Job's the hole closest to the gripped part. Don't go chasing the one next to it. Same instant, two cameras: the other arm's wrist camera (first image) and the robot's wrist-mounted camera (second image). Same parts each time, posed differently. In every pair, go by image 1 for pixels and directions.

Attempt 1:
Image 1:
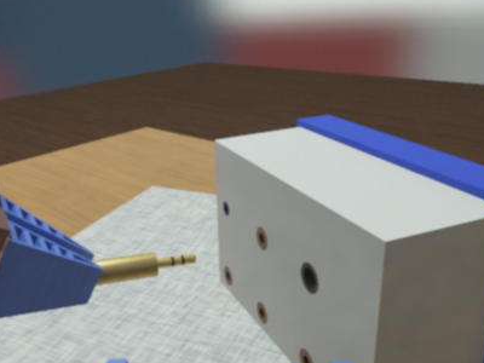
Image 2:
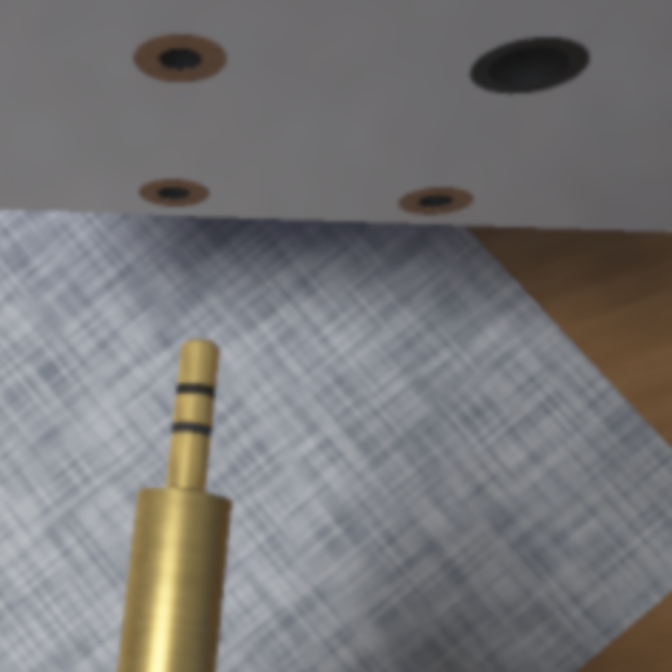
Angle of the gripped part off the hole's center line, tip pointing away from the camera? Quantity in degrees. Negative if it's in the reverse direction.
-2

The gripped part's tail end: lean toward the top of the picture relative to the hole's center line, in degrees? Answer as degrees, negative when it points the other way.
4

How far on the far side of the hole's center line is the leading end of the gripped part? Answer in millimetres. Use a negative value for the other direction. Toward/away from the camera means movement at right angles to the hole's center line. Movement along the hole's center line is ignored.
-2.6
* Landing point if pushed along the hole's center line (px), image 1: (266, 242)

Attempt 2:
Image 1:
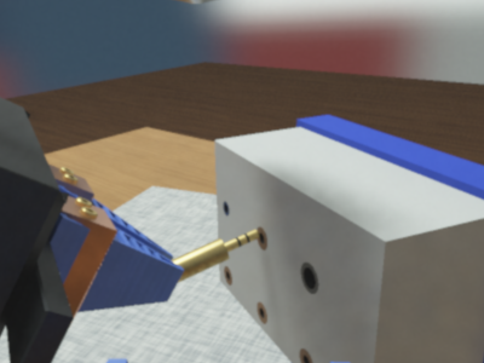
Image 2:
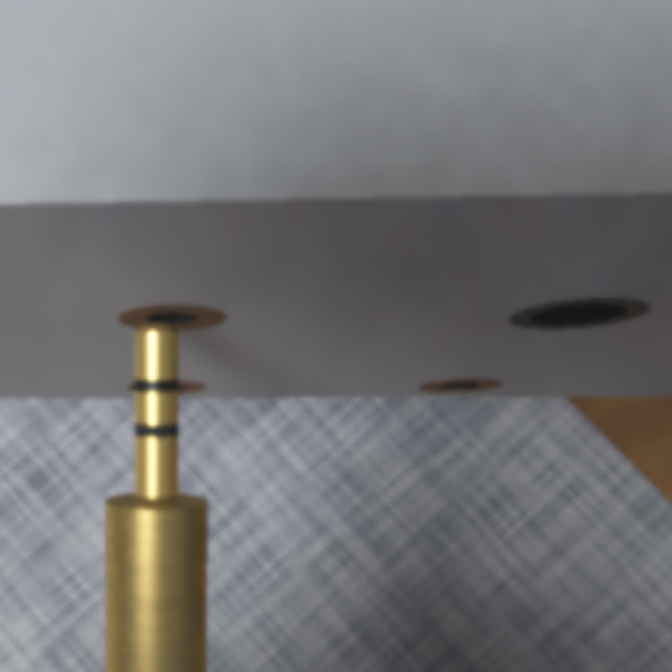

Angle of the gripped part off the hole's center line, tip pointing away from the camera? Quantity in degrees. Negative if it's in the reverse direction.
-7

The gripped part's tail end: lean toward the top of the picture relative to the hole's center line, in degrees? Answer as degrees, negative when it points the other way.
-12

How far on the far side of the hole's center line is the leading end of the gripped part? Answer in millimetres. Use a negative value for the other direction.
0.2
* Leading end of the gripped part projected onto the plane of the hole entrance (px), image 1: (260, 232)

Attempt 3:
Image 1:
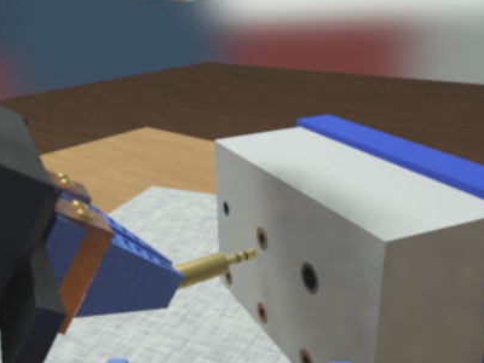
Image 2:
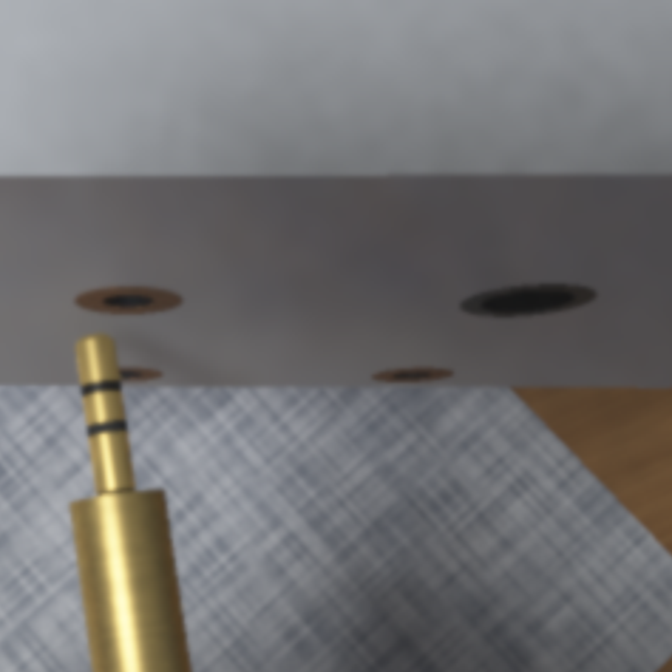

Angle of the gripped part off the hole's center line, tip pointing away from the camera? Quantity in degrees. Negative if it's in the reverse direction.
7

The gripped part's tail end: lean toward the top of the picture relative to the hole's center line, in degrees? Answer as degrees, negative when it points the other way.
-4

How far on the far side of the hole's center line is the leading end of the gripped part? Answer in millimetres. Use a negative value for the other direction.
5.8
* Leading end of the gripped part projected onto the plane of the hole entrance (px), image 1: (258, 251)
